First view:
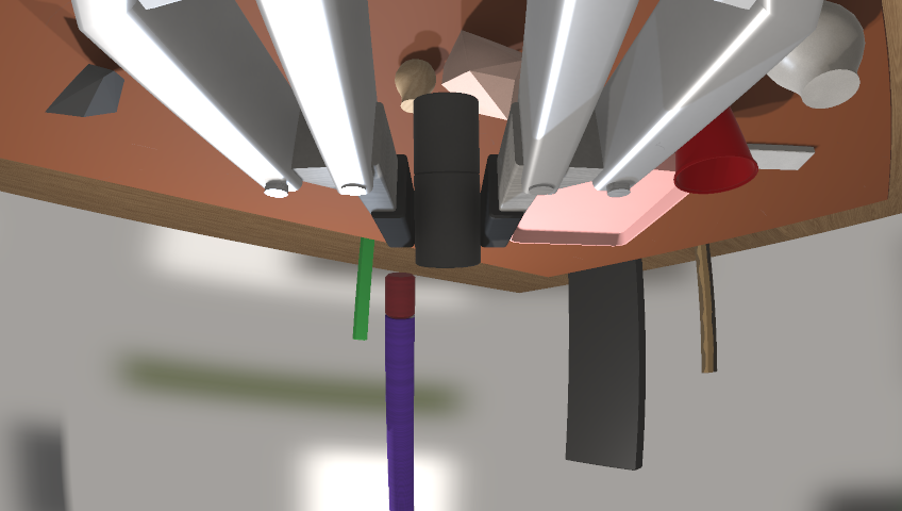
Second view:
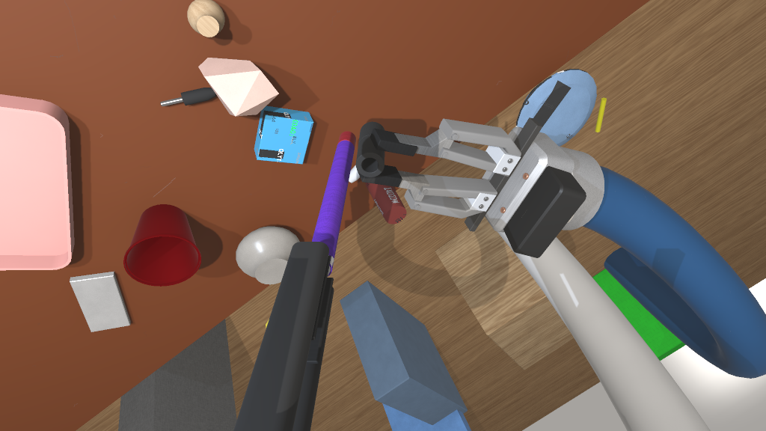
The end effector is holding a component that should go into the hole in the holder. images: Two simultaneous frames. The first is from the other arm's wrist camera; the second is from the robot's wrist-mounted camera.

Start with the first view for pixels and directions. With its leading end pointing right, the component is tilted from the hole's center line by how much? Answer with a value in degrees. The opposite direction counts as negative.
3
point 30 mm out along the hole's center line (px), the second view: [368, 190]
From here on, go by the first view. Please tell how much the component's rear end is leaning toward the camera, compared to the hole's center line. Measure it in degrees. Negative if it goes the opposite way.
-2
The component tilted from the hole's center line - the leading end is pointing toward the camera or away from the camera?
toward
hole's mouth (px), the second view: [370, 165]
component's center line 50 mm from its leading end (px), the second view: [339, 176]
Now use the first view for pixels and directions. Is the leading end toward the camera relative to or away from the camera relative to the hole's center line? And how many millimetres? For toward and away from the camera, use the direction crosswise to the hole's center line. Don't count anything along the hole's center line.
away, 21.7 mm
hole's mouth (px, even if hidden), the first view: [448, 263]
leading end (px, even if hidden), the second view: [347, 138]
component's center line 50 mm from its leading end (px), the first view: [399, 404]
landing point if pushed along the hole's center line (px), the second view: [348, 133]
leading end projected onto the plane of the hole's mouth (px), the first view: [399, 255]
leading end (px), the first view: [400, 274]
